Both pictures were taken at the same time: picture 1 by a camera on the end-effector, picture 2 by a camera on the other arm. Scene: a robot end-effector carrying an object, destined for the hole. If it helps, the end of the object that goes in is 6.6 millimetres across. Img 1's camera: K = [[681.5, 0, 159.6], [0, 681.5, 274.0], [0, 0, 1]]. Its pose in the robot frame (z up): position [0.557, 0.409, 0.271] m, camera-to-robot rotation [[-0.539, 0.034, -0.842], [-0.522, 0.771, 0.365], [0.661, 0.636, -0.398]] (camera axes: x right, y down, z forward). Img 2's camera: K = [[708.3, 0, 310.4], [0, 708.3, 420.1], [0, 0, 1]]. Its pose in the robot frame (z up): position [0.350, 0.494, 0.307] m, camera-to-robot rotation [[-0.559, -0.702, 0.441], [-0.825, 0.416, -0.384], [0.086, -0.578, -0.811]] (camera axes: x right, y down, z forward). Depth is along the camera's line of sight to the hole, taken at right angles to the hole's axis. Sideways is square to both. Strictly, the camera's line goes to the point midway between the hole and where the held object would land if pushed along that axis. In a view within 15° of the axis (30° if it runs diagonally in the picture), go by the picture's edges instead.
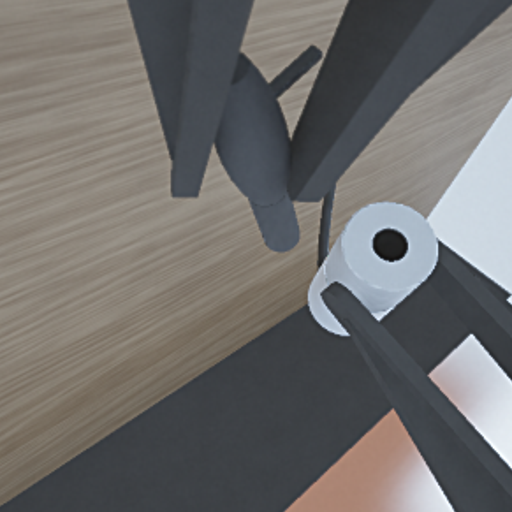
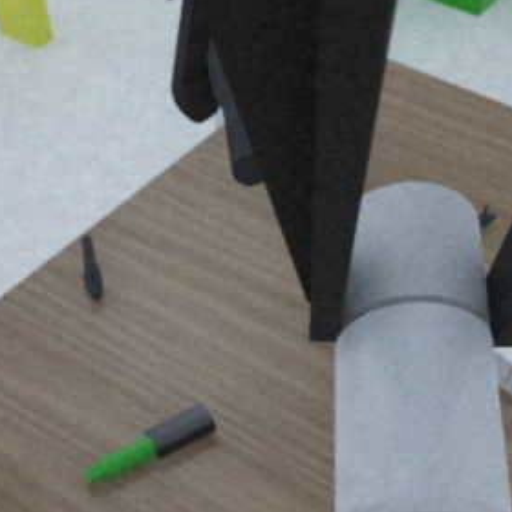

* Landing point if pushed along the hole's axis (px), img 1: (268, 274)
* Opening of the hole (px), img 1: (390, 244)

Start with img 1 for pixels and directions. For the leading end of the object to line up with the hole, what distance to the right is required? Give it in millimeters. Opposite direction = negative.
18.7

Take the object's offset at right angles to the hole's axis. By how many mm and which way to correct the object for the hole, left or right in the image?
18.7 mm right

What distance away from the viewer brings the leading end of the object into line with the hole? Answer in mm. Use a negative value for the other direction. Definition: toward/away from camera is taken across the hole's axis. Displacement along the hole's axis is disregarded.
19.7
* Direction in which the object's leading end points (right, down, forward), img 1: [0.28, 0.32, 0.91]
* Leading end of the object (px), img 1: (281, 235)
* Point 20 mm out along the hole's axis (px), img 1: (420, 208)
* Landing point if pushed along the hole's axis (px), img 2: (242, 278)
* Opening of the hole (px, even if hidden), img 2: (406, 232)
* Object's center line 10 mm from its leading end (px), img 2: (245, 138)
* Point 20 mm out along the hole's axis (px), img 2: (401, 133)
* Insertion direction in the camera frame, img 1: [0.04, 0.30, 0.95]
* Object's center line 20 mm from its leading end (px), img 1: (267, 188)

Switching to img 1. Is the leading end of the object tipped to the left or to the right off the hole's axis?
Right
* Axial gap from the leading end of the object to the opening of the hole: 23.2 mm
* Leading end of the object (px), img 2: (250, 170)

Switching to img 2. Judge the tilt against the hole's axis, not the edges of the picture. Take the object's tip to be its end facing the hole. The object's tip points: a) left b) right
b

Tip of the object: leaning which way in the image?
Right
